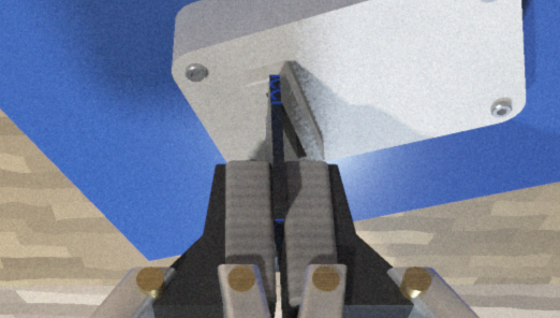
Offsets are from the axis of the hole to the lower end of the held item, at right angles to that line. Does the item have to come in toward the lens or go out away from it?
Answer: out
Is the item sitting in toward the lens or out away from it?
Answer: in
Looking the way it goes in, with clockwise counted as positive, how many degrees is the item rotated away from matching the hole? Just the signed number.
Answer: +21
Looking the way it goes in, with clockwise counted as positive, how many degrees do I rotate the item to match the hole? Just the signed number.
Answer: -21
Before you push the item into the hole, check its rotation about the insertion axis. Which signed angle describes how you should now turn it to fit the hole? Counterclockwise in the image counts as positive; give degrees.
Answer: +21°
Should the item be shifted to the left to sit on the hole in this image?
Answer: No
